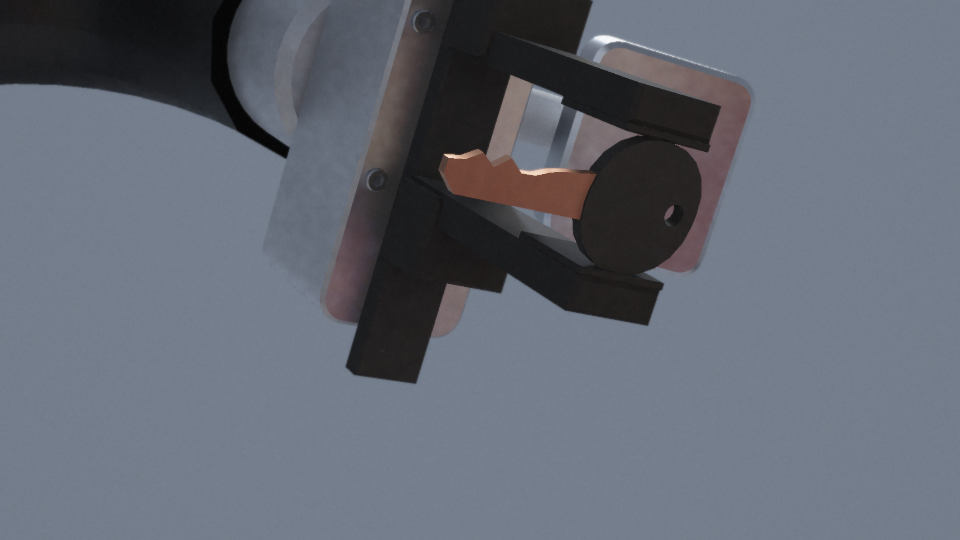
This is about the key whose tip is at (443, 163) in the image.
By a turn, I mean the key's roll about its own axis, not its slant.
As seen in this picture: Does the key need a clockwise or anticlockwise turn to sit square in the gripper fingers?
Anticlockwise

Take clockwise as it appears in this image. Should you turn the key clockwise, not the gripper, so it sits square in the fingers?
No

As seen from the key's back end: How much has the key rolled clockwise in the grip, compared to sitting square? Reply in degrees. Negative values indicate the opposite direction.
-5
